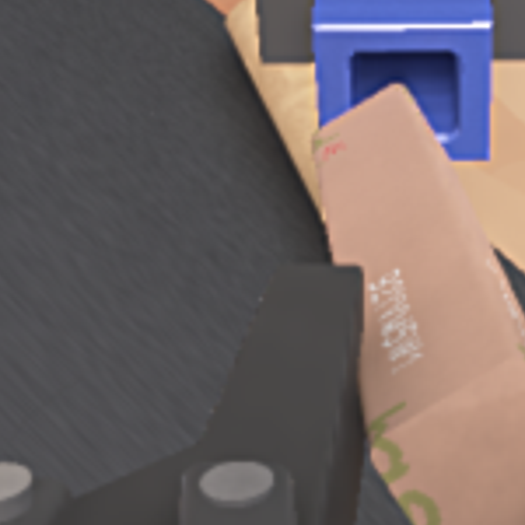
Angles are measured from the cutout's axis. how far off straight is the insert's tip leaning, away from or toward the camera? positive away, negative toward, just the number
+25°
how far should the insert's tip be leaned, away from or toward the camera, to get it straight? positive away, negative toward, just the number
-25°
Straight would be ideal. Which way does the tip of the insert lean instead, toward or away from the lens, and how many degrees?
Away from the lens, 25°
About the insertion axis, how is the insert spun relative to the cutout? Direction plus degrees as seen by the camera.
CCW 28°
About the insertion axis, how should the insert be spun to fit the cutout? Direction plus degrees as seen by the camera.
CW 28°
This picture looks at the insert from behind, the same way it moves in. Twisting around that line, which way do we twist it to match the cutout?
Clockwise.
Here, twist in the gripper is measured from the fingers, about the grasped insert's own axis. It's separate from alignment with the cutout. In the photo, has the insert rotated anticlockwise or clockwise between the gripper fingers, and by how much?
It has rotated 30° anticlockwise between the fingers.
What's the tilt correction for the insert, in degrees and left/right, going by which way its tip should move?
6° right
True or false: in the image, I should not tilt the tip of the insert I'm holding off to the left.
True
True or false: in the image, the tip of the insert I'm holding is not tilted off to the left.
False
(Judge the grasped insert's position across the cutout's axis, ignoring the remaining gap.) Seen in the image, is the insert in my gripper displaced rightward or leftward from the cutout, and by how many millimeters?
Leftward, 3 mm
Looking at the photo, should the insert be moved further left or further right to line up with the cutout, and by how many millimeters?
Further right, 3 mm
